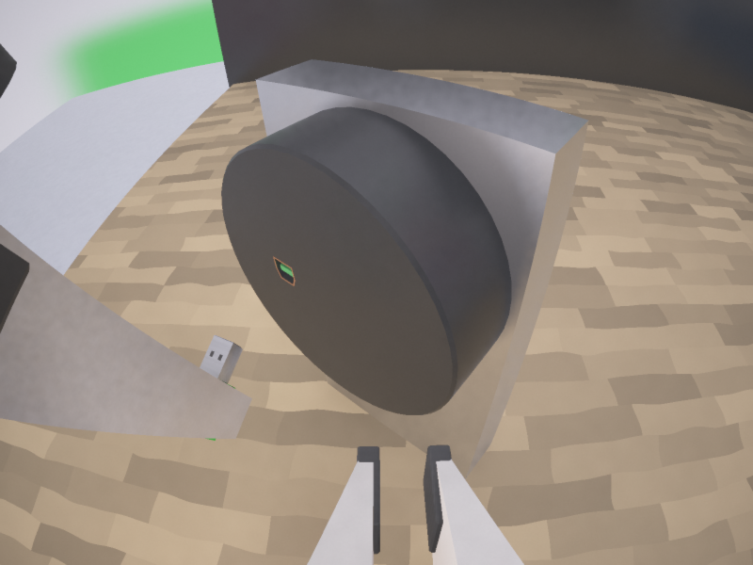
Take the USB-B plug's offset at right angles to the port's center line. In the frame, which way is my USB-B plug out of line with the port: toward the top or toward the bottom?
bottom
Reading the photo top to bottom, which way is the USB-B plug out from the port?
Toward the bottom
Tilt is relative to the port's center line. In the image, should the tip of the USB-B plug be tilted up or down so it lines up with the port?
down
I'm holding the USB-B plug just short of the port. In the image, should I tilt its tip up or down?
Down
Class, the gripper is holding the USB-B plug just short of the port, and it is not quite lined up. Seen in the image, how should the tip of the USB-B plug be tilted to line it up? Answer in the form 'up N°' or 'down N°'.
down 27°
